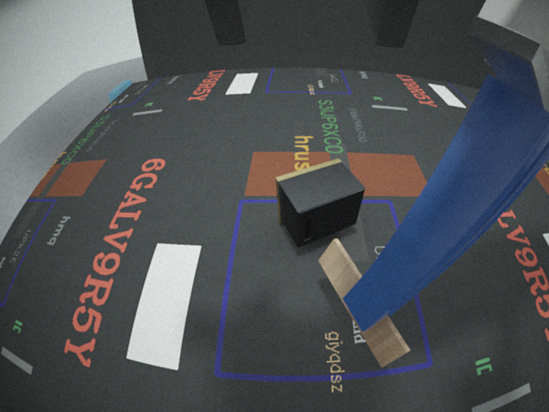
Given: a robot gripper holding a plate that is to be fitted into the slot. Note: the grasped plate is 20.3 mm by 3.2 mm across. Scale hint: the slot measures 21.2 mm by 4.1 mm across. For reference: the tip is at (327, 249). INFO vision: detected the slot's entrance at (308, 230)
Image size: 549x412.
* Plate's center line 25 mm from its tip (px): (348, 282)
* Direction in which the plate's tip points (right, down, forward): [-0.42, -0.66, 0.62]
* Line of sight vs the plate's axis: 63°
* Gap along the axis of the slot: 23.9 mm
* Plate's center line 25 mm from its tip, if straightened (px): (349, 282)
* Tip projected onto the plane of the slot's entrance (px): (309, 222)

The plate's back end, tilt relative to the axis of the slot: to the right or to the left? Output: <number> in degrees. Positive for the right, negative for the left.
-2

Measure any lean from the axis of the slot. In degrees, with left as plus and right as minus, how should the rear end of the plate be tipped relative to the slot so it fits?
-2°

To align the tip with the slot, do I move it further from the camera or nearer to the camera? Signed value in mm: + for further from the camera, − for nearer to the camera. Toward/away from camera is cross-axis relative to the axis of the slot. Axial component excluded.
+7.5

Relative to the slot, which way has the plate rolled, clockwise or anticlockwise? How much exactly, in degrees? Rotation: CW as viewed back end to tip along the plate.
26° clockwise

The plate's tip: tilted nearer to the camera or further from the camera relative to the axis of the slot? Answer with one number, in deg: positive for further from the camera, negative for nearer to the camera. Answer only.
+1

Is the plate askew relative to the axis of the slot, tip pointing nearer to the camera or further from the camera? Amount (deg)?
1° further
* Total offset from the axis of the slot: 8.4 mm
